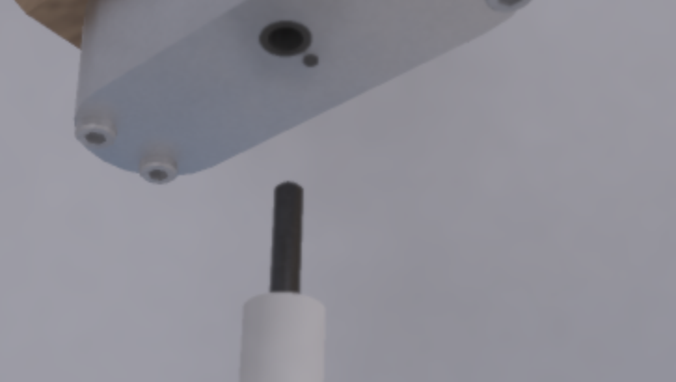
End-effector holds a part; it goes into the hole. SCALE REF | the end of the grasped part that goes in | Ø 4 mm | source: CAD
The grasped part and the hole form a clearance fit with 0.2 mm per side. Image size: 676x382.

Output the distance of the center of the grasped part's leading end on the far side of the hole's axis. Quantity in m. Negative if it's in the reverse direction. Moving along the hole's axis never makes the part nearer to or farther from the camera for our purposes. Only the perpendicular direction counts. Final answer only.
0.017
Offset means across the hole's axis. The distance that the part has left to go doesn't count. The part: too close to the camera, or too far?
Too far
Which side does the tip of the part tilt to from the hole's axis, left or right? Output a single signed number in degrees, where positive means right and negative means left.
2
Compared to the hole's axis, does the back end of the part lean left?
Yes
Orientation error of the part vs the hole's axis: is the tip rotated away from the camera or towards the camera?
Towards
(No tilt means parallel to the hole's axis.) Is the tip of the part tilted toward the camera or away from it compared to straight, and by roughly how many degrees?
Toward the camera, 2°
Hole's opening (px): (285, 38)
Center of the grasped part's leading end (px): (289, 186)
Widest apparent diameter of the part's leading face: 21 px
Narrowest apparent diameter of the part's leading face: 11 px
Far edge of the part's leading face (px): (289, 191)
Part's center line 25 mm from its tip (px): (282, 361)
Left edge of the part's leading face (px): (278, 186)
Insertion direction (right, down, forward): [0.00, -0.91, 0.41]
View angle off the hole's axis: 50 degrees
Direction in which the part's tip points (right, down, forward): [0.04, -0.92, 0.38]
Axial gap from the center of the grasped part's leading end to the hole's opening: 0.011 m
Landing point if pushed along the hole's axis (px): (288, 121)
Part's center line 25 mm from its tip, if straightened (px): (290, 358)
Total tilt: 3 degrees
